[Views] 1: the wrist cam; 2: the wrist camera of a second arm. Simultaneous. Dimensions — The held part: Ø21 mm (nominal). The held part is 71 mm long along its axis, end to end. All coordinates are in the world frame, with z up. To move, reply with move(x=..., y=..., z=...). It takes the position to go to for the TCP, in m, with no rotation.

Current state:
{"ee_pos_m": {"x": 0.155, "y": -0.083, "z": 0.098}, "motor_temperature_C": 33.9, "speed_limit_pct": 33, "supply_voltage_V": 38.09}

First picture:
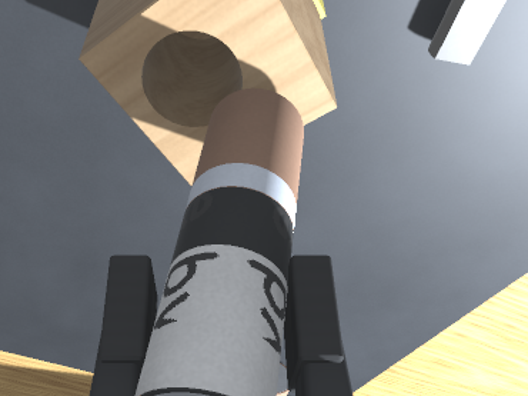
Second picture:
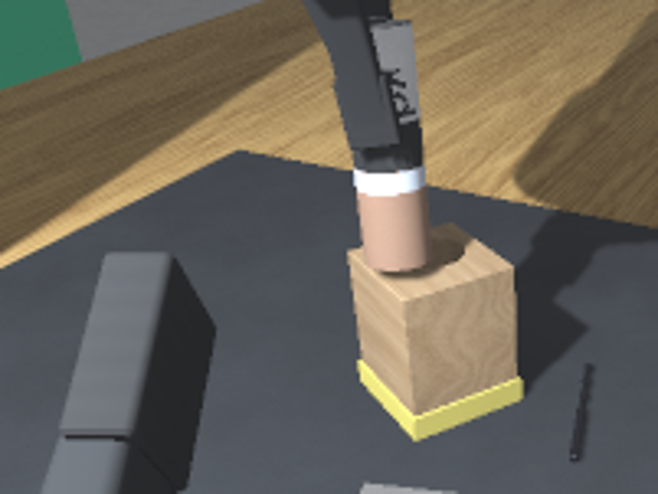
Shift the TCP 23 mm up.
move(x=0.155, y=-0.083, z=0.121)
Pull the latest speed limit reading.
33%
